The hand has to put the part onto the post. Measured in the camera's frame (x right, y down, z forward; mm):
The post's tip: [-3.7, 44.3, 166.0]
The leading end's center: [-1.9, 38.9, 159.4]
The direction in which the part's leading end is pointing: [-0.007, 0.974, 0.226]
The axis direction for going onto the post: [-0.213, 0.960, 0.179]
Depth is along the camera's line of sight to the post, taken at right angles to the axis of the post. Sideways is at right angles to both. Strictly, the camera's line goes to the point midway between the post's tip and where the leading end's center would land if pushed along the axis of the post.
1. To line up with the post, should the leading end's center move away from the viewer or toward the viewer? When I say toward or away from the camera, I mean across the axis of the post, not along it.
away
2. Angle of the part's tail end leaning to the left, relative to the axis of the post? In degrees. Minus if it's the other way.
11.7
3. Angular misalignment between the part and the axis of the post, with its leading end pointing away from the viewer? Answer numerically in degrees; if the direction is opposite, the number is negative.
3.5
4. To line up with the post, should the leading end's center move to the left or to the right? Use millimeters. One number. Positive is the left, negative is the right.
1
